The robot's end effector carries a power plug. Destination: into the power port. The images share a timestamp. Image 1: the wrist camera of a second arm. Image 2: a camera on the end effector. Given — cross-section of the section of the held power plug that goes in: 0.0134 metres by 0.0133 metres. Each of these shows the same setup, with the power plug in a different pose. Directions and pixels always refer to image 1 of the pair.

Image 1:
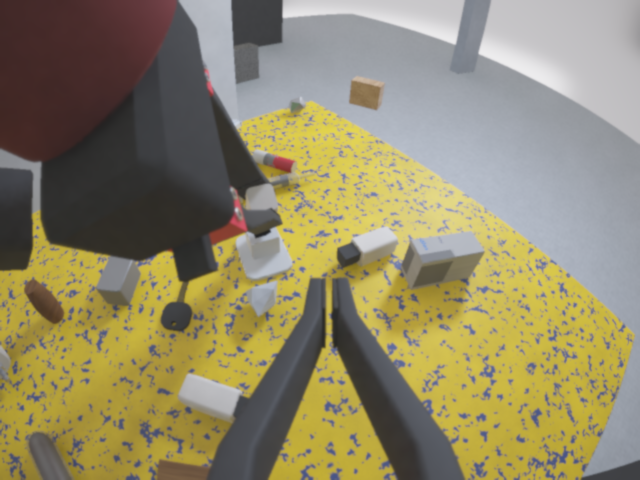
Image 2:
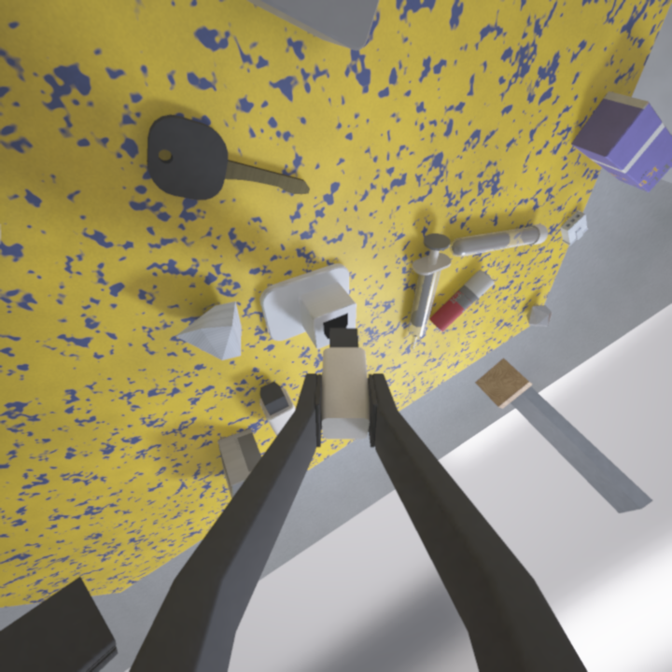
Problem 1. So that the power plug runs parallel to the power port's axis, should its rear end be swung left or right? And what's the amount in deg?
left, 3°
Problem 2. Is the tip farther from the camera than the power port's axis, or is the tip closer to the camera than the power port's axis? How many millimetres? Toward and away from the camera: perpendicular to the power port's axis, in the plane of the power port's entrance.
0 mm
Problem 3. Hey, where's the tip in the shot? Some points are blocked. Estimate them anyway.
(260,223)
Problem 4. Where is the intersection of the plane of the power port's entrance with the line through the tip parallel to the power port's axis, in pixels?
(261,230)
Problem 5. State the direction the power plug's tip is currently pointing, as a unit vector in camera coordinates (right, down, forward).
[-0.19, 0.27, 0.94]

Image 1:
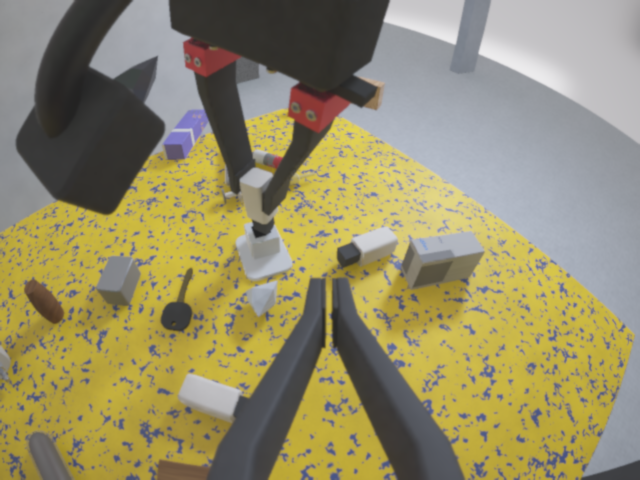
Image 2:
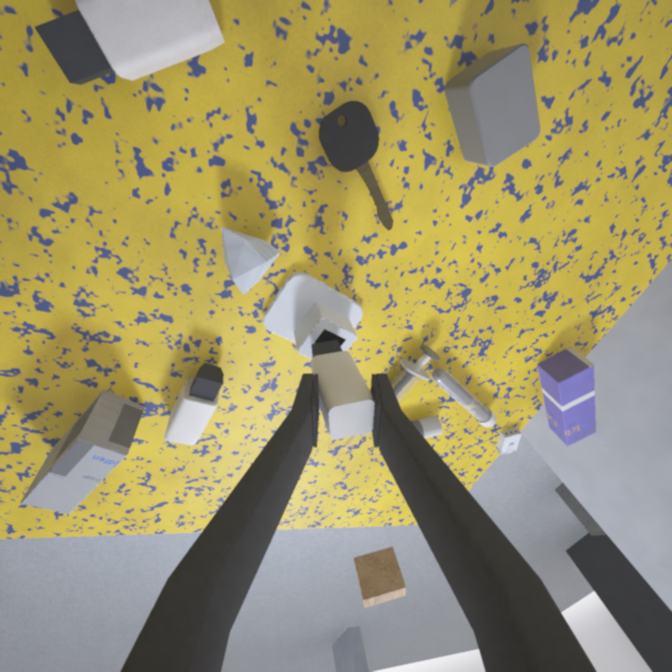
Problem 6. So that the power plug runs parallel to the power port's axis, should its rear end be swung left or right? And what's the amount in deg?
right, 4°
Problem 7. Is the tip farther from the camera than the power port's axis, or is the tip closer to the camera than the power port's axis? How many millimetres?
farther, 1 mm
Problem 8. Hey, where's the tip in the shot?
(265,226)
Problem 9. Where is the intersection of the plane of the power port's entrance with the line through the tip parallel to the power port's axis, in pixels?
(265,229)
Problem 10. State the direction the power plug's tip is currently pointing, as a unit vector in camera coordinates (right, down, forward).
[0.01, 0.65, 0.76]

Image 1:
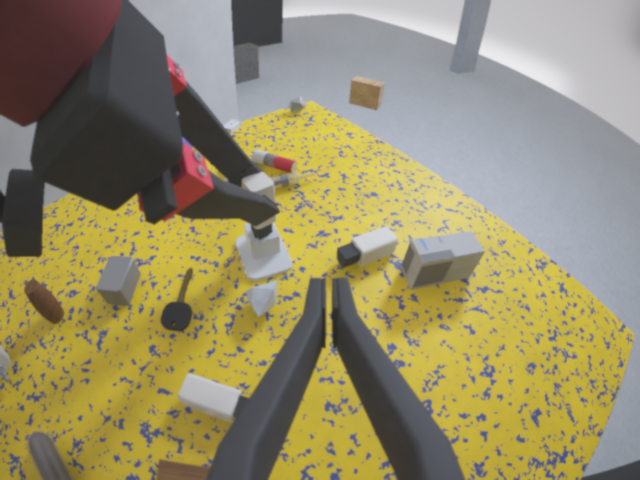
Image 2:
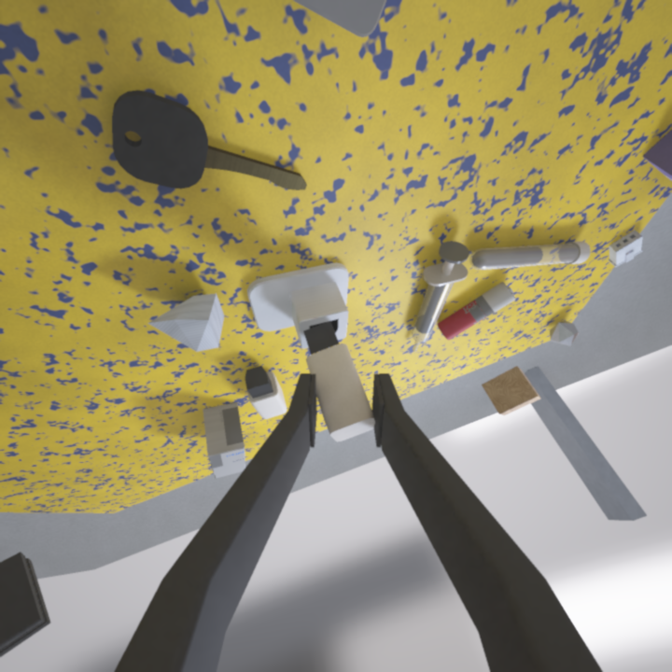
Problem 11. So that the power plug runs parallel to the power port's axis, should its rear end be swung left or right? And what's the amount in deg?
0°
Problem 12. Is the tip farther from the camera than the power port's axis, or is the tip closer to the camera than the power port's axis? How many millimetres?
closer, 2 mm
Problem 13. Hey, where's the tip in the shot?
(262,231)
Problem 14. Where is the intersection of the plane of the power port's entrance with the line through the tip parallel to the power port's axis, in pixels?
(262,231)
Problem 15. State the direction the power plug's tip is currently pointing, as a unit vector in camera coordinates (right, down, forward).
[-0.05, 0.68, 0.73]
